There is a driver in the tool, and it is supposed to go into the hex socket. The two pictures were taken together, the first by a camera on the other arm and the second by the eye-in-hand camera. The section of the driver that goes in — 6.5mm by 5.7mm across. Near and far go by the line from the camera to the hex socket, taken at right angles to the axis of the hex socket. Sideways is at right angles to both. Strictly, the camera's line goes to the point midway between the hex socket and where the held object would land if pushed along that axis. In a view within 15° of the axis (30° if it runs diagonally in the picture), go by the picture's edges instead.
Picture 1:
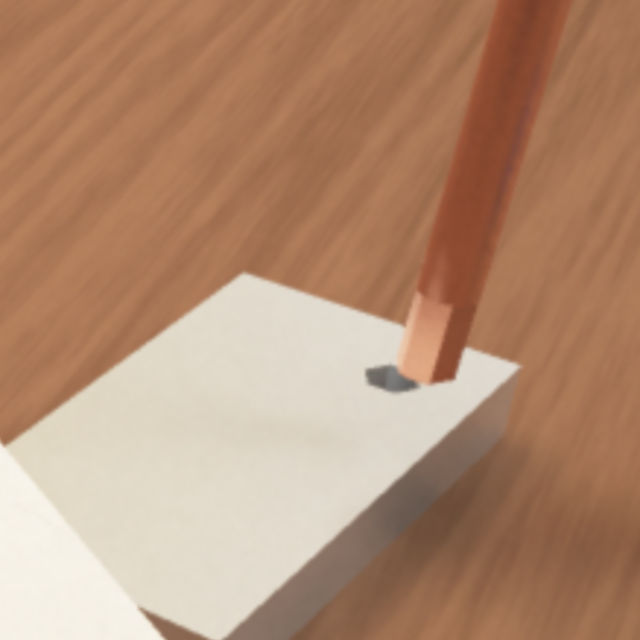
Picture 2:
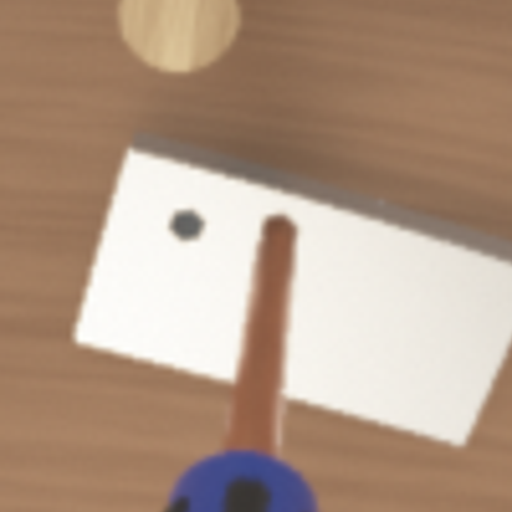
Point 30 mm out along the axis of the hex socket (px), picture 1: (444, 143)
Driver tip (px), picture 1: (424, 372)
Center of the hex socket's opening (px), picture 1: (392, 378)
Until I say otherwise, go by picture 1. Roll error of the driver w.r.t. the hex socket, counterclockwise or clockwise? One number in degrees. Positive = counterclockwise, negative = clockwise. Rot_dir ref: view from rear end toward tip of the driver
1.7
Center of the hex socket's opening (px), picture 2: (186, 225)
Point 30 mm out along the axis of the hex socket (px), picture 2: (172, 308)
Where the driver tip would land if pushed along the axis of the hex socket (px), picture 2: (280, 204)
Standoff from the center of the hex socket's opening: 10.0 mm
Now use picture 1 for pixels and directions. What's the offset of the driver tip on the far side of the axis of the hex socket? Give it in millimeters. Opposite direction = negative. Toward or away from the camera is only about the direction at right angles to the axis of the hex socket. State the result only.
-15.1
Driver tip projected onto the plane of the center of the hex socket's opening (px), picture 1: (406, 449)
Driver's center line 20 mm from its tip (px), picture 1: (473, 206)
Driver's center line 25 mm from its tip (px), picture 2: (270, 292)
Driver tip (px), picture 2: (278, 229)
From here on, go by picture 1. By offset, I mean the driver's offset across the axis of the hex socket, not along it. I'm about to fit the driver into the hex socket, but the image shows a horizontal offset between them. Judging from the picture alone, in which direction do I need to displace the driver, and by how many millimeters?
Left, 3.1 mm.
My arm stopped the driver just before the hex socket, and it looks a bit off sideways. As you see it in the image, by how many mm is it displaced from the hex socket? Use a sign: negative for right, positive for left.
-3.1 mm
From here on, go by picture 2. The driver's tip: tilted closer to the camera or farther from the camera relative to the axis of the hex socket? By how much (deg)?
2.7 deg farther
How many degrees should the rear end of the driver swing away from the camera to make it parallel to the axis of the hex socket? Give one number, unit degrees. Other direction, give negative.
2.7
